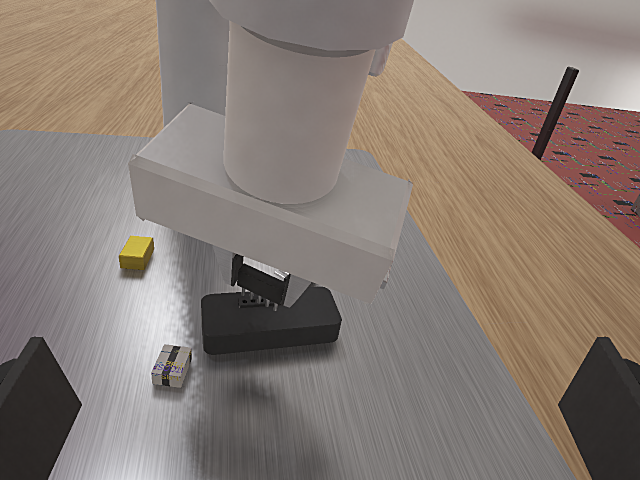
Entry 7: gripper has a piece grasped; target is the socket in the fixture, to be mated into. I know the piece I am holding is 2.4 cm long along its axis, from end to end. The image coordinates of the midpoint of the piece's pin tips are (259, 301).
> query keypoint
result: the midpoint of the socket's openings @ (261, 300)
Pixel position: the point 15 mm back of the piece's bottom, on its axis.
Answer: (261, 286)

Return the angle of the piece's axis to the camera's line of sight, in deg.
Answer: 33

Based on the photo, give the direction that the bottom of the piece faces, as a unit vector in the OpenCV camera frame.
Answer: [-0.19, 0.65, 0.73]

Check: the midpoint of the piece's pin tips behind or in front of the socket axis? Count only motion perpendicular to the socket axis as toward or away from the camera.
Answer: in front

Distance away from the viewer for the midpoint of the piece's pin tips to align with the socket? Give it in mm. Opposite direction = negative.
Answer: 16.4

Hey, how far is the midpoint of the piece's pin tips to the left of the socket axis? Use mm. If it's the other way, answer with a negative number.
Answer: 1.3

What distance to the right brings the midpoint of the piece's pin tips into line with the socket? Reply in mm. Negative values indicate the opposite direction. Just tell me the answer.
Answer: 1.3

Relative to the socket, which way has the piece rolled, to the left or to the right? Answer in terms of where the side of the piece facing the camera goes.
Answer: left

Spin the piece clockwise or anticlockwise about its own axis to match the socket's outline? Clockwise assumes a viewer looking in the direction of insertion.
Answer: anticlockwise

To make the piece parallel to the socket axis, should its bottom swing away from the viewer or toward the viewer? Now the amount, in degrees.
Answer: 15° toward

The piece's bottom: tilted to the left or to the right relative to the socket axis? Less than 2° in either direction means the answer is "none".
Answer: left

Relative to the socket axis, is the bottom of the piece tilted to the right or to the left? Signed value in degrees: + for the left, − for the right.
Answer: 3

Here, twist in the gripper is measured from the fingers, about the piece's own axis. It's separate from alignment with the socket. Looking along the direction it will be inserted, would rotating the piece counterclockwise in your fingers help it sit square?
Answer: Yes

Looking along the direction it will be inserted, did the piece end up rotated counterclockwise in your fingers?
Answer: No
